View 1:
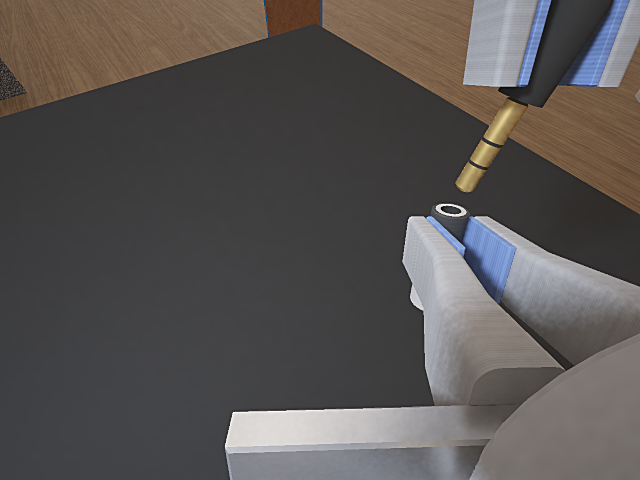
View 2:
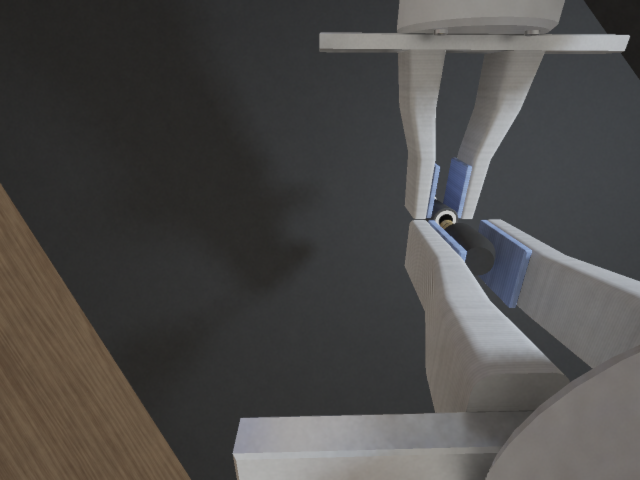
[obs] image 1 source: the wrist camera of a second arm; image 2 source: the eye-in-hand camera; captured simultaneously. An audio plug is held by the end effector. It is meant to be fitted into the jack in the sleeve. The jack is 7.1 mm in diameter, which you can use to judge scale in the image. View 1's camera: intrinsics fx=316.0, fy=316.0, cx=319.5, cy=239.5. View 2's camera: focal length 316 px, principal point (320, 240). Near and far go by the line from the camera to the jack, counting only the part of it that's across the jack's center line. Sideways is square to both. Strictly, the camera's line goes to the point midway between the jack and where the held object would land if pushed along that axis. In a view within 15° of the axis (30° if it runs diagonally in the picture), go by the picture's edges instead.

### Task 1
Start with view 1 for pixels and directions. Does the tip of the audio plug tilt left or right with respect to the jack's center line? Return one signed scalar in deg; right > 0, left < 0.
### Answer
-17.0

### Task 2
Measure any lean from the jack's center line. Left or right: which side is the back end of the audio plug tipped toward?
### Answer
Right
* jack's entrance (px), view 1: (450, 209)
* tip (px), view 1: (462, 188)
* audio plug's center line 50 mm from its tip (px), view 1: (572, 15)
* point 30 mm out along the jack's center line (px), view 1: (472, 120)
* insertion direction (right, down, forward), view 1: [0.00, 0.86, 0.52]
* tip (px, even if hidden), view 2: (446, 226)
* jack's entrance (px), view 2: (445, 220)
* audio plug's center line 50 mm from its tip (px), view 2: (470, 252)
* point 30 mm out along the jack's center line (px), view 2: (475, 242)
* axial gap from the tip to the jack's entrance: 7.7 mm
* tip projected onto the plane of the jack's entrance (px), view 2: (440, 221)
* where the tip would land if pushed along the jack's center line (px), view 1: (457, 209)
